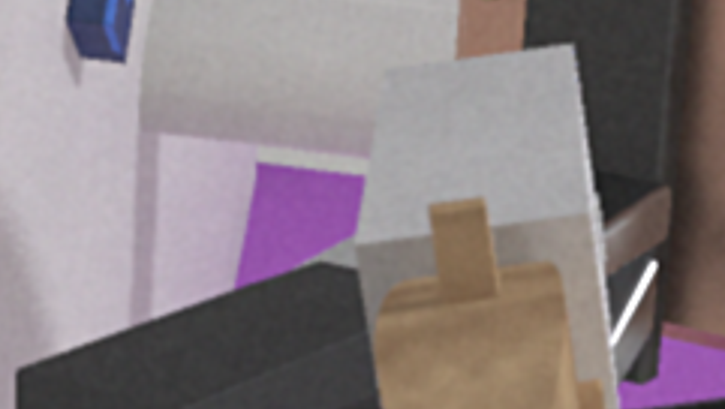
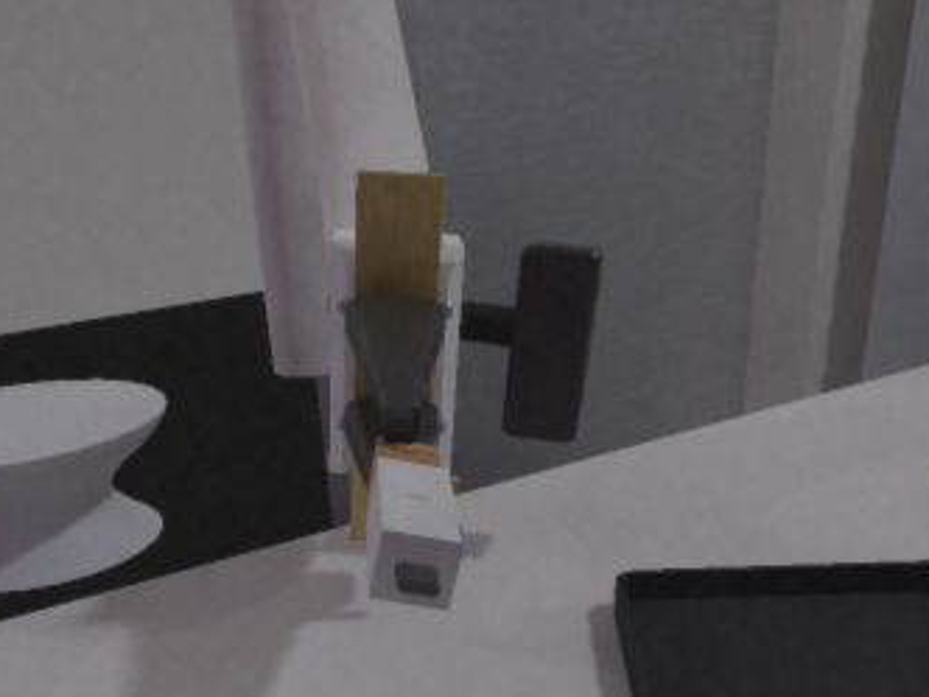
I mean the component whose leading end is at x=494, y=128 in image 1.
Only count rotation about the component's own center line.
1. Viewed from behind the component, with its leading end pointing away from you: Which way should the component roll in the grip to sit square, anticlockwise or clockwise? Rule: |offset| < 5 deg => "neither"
clockwise

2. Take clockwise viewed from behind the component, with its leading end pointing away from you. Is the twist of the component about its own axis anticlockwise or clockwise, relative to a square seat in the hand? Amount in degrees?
anticlockwise, 9.0 deg

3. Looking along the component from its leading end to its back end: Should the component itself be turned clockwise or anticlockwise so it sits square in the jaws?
anticlockwise

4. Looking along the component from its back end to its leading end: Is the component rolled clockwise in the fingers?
no
